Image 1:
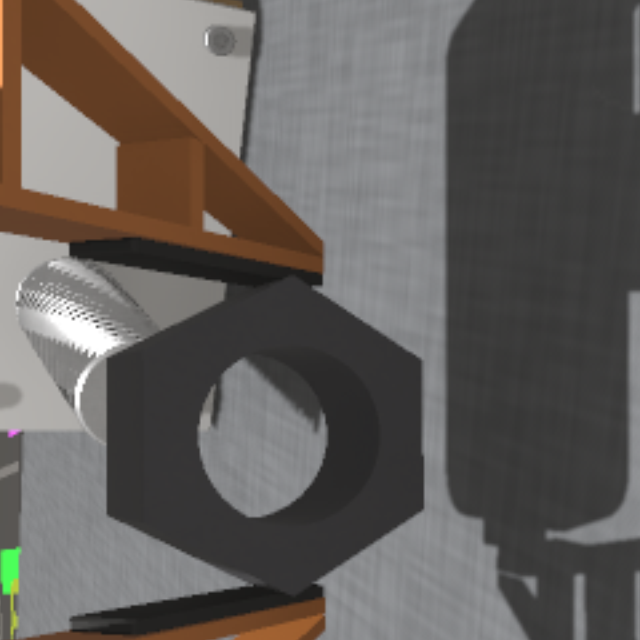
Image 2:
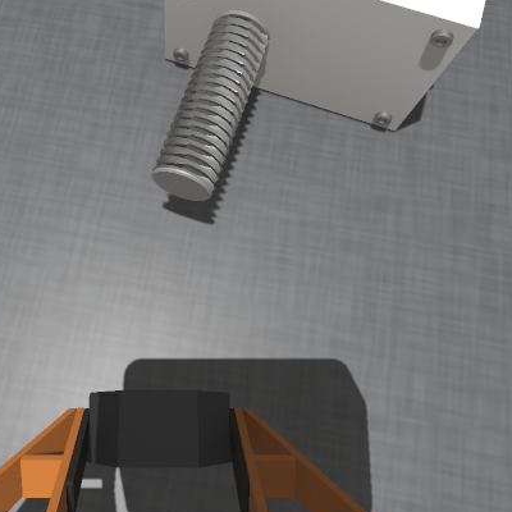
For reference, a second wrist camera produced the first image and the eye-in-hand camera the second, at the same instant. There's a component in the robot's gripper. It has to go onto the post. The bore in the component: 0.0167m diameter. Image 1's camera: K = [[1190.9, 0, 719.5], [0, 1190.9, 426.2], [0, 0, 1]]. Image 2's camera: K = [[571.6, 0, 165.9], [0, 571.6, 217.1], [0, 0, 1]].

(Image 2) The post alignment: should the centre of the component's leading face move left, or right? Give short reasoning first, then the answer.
Leading end at (159, 392), post at (180, 186)
Gap along the axis ≈ 46.1 mm
Pushed straight on, it lands at (227, 200)
Its miss has a component of 48.8 px right
Scale that way ≈ 4.2 px/mm
Offset = 48.8 / 4.2 = 11.6 mm
So: Left
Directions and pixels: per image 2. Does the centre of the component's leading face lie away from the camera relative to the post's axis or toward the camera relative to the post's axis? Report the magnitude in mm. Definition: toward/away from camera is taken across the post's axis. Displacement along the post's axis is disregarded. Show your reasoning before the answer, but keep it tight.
Image 2: leading end at (159, 392), post at (180, 186)
Image 1: leading end at (245, 435), post at (140, 398)
Let g be the gap along the axis, d the offset away from image 2's camera, and s the offset to the right in image 2
s ≈ 11.6 mm
In image 2 it looks 42.1 mm out along the axis: 0.93 g + 0.36 d - 0.02 s = 42.1
In image 1 it looks 5.9 mm across the axis (right is positive): 0.76 d + 0.65 s = 5.9
Solving: g = 46.4 mm, d = -2.2 mm
So: 2.2 mm toward
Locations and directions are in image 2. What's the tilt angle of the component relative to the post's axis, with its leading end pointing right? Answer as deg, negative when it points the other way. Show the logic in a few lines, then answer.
Leading end at (159, 392)
10 mm back along its center line: (159, 443)
If it were straight, that would be at (142, 439)
The difference has a component of 16.9 px right
At about 4.87 px/mm, that's 16.9 / 4.87 = 3.5 mm
Its rear end leans asin(3.5 / 10) = 20° that way, so its leading end points left
So: -20
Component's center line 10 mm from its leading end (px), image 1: (280, 435)
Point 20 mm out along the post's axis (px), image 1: (180, 452)
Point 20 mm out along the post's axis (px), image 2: (151, 262)
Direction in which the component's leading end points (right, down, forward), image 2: [0.00, -0.95, 0.32]
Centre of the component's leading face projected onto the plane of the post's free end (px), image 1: (136, 312)
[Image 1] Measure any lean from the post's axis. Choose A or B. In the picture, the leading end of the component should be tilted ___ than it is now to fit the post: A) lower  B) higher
B
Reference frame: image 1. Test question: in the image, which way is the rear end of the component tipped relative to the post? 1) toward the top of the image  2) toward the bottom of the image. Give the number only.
1
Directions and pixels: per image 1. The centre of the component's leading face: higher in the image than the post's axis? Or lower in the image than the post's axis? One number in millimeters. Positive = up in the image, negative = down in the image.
11.7
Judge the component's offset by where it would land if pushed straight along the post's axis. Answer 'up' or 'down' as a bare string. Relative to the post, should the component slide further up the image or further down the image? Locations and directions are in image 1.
down
